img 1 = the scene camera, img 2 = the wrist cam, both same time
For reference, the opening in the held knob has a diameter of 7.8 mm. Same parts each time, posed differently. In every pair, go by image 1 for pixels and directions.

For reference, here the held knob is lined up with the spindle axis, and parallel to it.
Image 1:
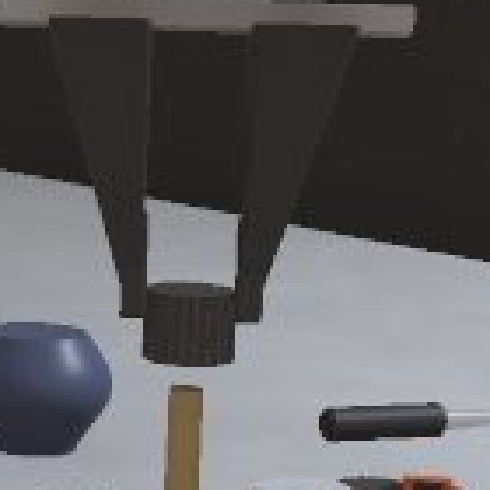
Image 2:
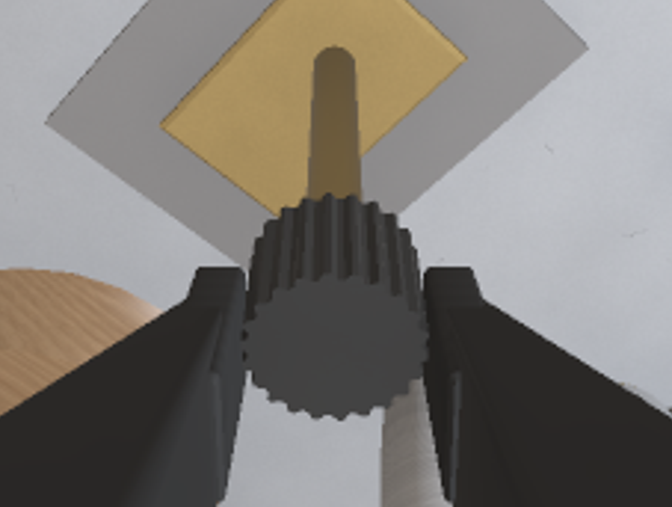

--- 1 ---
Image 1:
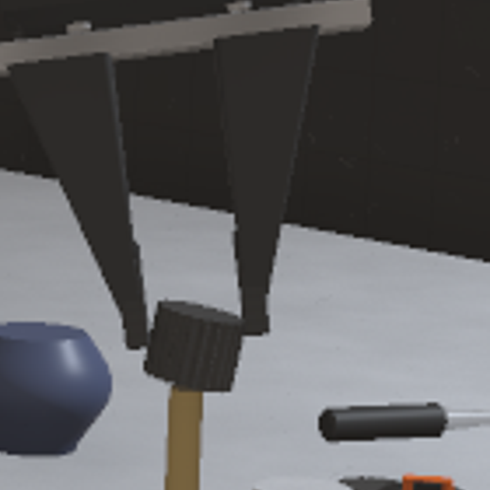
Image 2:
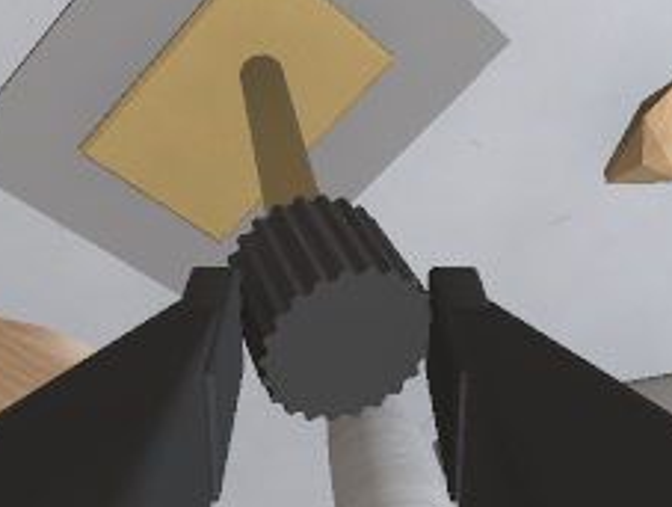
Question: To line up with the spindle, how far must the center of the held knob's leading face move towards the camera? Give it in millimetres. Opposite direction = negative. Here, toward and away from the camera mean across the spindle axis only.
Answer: -1
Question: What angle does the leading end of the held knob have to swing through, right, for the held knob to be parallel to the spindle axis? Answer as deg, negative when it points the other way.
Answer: 10
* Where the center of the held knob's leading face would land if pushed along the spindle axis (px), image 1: (186, 389)

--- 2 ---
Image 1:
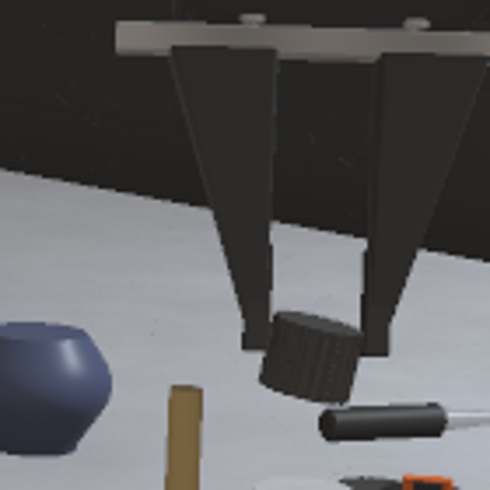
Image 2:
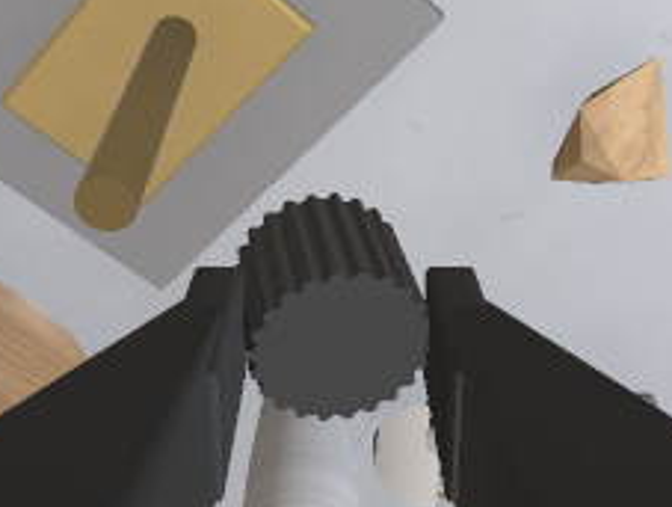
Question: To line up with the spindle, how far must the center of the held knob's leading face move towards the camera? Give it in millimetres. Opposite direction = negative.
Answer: -6
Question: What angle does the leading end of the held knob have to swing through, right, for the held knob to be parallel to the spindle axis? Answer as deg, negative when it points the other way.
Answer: 10
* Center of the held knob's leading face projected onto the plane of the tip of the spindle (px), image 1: (302, 400)
